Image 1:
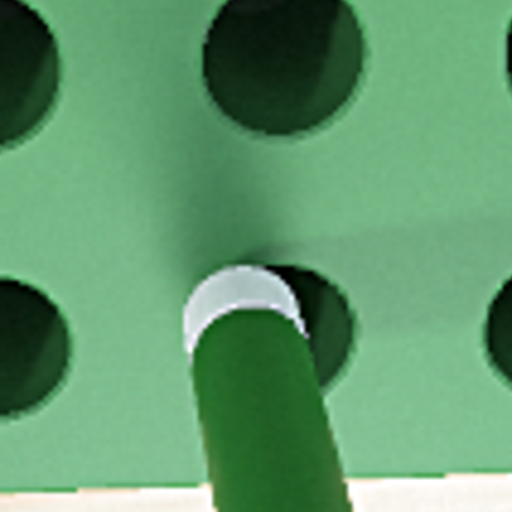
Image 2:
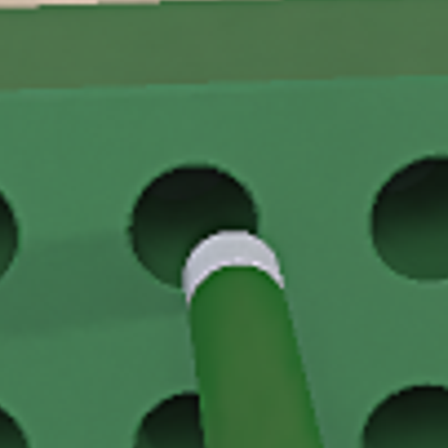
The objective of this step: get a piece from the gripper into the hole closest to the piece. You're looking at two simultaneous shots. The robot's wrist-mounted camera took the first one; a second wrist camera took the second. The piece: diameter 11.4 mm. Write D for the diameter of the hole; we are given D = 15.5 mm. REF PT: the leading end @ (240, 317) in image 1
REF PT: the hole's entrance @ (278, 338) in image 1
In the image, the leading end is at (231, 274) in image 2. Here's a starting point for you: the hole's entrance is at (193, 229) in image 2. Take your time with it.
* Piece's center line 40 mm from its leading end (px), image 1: (279, 494)
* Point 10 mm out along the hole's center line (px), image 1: (287, 381)
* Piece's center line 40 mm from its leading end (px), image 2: (258, 417)
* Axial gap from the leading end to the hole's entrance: 4.1 mm
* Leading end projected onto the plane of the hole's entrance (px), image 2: (228, 263)
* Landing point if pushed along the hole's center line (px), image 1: (236, 300)

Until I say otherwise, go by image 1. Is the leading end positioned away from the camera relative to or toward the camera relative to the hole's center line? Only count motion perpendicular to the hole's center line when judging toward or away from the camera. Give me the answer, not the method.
Toward

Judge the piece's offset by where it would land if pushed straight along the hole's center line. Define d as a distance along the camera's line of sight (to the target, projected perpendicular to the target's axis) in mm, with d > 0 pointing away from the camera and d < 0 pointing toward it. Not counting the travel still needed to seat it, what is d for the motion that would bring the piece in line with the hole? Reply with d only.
5.1

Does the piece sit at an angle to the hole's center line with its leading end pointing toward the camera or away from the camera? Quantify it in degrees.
Away, 3°

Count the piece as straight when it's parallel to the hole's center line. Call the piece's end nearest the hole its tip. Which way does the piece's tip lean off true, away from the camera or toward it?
Away

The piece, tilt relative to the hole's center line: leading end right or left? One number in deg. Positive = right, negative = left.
-1

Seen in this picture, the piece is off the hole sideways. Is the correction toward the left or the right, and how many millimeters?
Toward the right, 3.3 mm

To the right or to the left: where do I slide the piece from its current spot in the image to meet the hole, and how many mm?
To the right, 3.3 mm

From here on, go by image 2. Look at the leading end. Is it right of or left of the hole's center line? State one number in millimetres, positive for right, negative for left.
3.4

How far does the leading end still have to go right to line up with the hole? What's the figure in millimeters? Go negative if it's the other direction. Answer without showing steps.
-3.4
